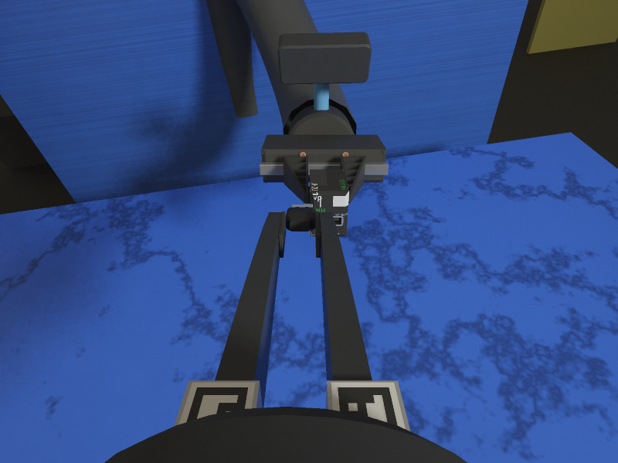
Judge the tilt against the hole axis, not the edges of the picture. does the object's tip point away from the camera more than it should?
yes
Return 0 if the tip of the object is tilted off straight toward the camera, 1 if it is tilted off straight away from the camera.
1
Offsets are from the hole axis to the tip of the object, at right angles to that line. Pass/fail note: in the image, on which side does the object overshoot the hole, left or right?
Left
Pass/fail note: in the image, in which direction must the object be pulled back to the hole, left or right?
Right
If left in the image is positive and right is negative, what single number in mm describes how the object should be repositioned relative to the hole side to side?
-16.9 mm
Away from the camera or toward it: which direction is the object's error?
Toward the camera.
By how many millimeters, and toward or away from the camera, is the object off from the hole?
15.8 mm toward the camera.
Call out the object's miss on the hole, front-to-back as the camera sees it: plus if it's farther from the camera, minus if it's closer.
-15.8 mm
